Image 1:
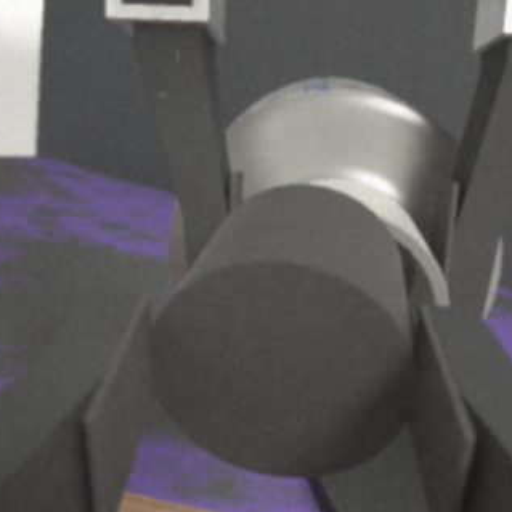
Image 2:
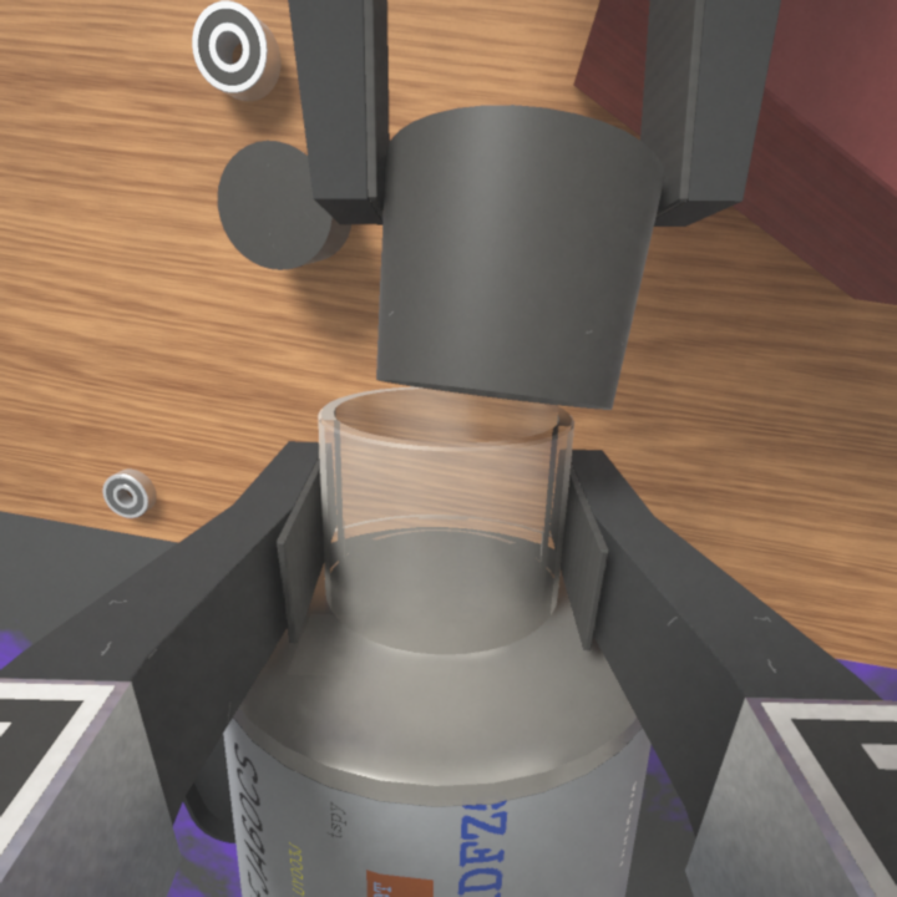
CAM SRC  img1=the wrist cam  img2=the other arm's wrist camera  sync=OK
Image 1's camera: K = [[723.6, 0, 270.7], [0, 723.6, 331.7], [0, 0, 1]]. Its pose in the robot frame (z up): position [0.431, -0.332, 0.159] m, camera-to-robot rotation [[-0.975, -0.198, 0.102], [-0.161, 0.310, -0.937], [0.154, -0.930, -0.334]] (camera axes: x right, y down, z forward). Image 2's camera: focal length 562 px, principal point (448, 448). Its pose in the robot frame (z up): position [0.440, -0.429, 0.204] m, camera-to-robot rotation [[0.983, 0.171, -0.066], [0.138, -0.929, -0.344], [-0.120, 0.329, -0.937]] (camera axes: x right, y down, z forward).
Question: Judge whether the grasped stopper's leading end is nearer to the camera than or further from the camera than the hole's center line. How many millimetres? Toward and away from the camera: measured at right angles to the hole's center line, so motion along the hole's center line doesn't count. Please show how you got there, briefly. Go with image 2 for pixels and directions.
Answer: Image 2: leading end at (492, 395), hole at (446, 410)
Image 1: leading end at (304, 274), hole at (337, 319)
Let g be the gap along the axis, d the offset away from image 2's camera, and s the offset to the right in image 2
s ≈ 6.5 mm
In image 2 it looks 2.3 mm out along the axis: 0.97 g + 0.23 d - 0.01 s = 2.3
In image 1 it looks -7.8 mm out along the axis: 0.35 g + 0.92 d - 0.18 s = -7.8
Solving: g = 4.6 mm, d = -8.9 mm
Final answer: Nearer, 8.9 mm
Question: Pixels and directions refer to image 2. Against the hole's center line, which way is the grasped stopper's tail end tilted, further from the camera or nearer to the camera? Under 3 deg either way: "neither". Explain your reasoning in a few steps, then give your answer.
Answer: If it were straight, the grasped stopper would be seen about 78° from end-on
It's seen about 92° from end-on
Its tail end leans 92 - 78 = 14° further from the camera, so its leading end points nearer to the camera
Final answer: Further
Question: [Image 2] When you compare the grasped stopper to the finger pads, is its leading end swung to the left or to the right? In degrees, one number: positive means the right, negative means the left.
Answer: -7
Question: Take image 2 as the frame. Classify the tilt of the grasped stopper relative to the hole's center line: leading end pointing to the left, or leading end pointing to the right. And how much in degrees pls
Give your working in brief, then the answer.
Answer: Leading end at (492, 395)
20 mm back along its center line: (512, 245)
If it were straight, that would be at (500, 238)
The difference has a component of 13.8 px to the right
At about 7.74 px/mm, that's 13.8 / 7.74 = 1.8 mm
Its tail end leans asin(1.8 / 20) = 5° that way, so its leading end points to the left
Final answer: Left, 5 deg
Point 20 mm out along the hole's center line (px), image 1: (341, 365)
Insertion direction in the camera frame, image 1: [0.05, -0.36, 0.93]
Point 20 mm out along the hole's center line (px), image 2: (450, 274)
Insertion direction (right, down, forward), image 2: [-0.03, 0.95, 0.30]
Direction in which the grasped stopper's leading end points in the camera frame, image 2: [-0.13, 0.99, 0.08]
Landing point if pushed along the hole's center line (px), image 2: (490, 427)
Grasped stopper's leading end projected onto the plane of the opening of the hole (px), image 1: (304, 266)
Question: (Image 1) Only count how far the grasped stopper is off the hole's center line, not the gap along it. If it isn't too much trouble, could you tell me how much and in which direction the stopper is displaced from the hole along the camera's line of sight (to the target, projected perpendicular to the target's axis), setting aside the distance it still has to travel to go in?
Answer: 9.8 mm toward the camera
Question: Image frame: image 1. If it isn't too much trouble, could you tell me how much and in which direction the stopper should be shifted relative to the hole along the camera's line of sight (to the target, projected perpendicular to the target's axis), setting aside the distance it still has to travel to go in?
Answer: 9.8 mm away from the camera
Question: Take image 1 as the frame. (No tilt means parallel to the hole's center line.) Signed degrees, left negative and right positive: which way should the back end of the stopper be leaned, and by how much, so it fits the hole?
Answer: +7°
